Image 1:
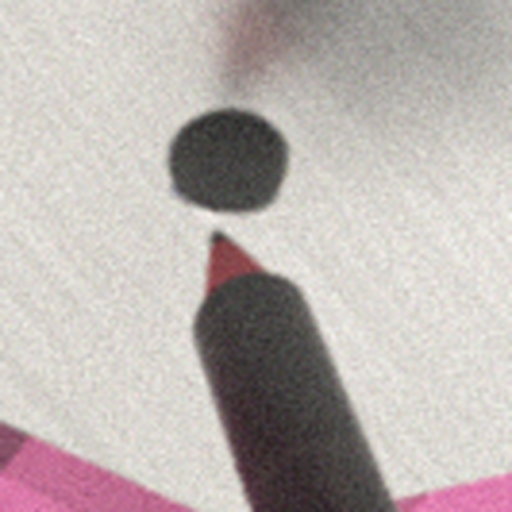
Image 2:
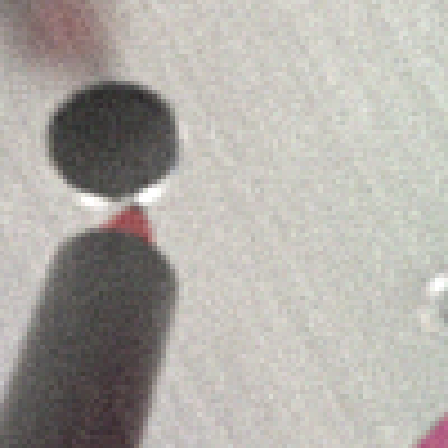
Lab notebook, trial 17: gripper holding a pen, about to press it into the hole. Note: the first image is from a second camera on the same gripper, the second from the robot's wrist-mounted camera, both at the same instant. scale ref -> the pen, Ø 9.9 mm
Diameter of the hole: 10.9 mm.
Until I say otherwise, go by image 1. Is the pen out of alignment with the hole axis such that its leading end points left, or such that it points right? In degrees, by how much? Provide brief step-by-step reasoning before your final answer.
Leading end at [216, 233]
30 mm back along its center line: [291, 427]
If it were straight, that would be at [206, 439]
The difference has a component of 84.4 px right
At about 13.3 px/mm, that's 84.4 / 13.3 = 6.3 mm
Its back end leans asin(6.3 / 30) = 12° that way, so its leading end points left
Answer: 12° left
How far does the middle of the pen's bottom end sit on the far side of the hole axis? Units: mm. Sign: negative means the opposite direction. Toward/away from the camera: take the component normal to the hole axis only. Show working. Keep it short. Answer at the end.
Image 1: leading end at [216, 233], hole at [228, 164]
Image 2: leading end at [136, 205], hole at [113, 143]
Let g be the gap along the axis, d the offset away from image 1's camera, and s the offset to the right in image 1
s ≈ -0.8 mm
In image 1 it looks 6.0 mm out along the axis: 0.49 g + 0.87 d = 6.0
In image 2 it looks 5.1 mm out along the axis: 0.42 g - 0.85 d - 0.32 s = 5.1
Solving: g = 11.9 mm, d = 0.2 mm
Answer: 0.2
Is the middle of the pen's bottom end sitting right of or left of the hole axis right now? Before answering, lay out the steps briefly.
Leading end at [216, 233], hole at [228, 164]
Gap along the axis ≈ 12.0 mm
Pushed straight in, it lands at [219, 165]
Its miss has a component of 8.3 px left
Scale that way ≈ 11.04 px/mm
Offset = 8.3 / 11.04 = 0.8 mm
Answer: Left
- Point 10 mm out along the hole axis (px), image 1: [225, 220]
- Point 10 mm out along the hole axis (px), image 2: [124, 194]
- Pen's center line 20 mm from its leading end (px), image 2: [103, 317]
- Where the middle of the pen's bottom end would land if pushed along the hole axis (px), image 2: [123, 143]
